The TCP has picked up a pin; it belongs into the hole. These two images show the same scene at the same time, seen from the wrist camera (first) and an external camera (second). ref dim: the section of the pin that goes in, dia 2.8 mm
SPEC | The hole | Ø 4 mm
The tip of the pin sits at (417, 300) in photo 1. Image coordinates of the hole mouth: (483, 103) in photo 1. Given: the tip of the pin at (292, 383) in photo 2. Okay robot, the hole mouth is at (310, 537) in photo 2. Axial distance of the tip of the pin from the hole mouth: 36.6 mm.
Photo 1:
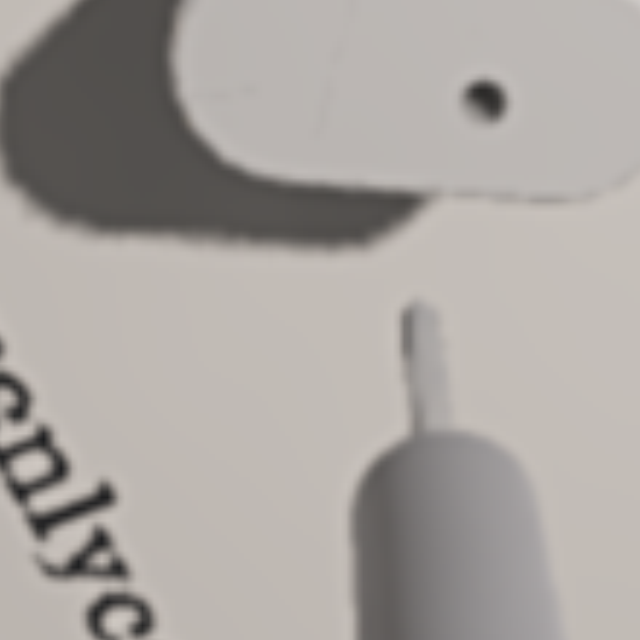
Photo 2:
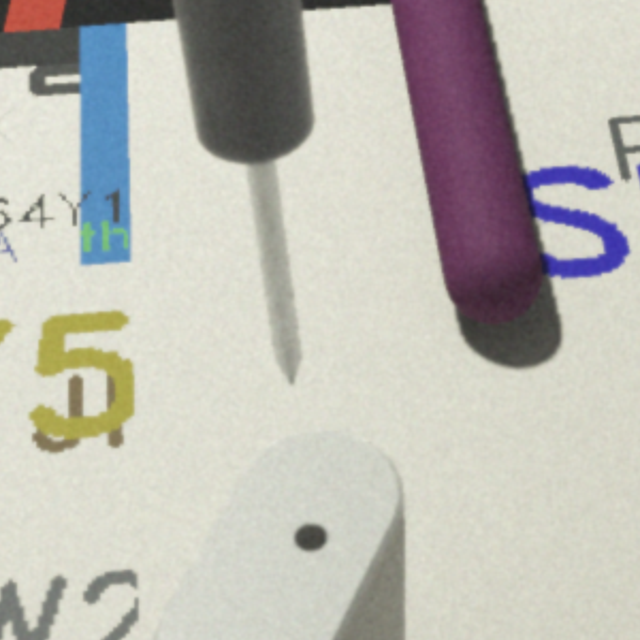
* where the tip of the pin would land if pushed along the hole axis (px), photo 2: (306, 582)
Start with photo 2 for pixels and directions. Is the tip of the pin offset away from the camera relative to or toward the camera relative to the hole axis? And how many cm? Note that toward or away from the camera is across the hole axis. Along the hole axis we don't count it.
toward, 0.62 cm
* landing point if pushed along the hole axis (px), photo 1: (409, 121)
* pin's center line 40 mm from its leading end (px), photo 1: (449, 550)
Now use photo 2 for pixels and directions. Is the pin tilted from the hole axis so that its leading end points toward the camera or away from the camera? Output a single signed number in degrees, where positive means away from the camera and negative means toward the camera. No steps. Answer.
-3
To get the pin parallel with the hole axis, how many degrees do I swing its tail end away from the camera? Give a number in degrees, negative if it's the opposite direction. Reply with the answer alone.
-3
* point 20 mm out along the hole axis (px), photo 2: (303, 433)
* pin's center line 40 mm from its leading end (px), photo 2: (249, 85)
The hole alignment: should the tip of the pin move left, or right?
right
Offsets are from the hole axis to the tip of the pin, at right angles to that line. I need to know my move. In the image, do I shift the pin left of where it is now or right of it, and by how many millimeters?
Right of it, 0.9 mm
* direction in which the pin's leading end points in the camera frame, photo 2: [0.07, 0.68, 0.73]
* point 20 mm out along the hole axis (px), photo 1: (494, 192)
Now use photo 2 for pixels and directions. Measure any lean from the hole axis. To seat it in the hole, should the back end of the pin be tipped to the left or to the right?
right
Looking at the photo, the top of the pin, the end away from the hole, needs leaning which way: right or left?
right
